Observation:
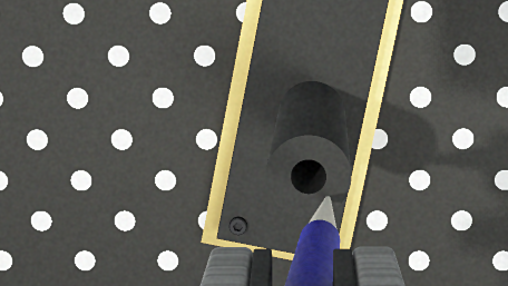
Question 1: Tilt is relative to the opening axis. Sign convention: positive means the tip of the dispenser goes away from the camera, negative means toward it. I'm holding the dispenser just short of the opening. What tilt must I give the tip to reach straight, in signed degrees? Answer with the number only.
-12
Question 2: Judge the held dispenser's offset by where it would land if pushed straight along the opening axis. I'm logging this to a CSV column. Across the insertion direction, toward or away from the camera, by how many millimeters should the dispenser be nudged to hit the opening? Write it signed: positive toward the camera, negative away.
5
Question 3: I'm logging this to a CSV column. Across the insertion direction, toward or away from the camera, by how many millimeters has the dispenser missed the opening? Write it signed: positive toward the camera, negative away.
-5
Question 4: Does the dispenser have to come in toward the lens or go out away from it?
in
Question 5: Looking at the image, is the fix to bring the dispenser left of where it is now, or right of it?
The fix is to bring it left.
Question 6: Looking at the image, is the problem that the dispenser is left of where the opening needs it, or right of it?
It's right of it.
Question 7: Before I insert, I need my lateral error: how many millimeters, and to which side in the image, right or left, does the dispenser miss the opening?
4 mm, right
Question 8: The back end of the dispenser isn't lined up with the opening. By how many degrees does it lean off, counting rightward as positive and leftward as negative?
-2°
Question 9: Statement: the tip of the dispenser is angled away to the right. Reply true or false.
true
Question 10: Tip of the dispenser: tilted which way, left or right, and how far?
2° to the right
